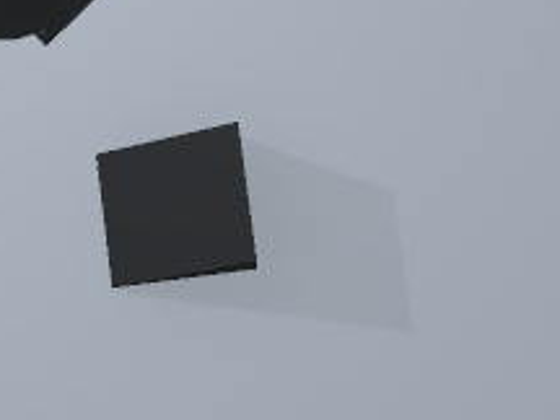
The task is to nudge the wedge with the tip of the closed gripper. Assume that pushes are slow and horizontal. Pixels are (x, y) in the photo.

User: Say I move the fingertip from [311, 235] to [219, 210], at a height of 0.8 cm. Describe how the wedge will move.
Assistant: It slides along with almost no turn.

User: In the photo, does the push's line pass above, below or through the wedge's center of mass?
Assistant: Through it

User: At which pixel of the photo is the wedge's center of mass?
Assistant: [194, 205]
